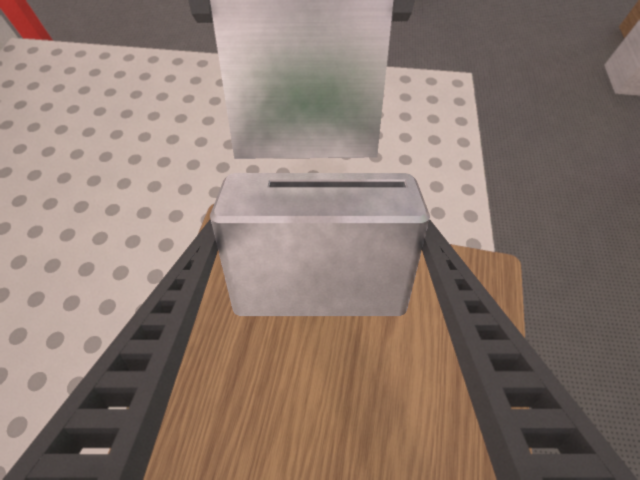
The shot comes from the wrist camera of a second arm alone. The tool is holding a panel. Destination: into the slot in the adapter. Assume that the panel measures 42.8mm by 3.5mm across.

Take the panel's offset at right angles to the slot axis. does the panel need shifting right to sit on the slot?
yes
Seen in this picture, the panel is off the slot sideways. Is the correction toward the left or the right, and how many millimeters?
Toward the right, 9.8 mm
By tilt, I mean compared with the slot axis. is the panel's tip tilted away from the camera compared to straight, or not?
no
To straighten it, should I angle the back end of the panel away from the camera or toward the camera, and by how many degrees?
Toward the camera, 4 degrees
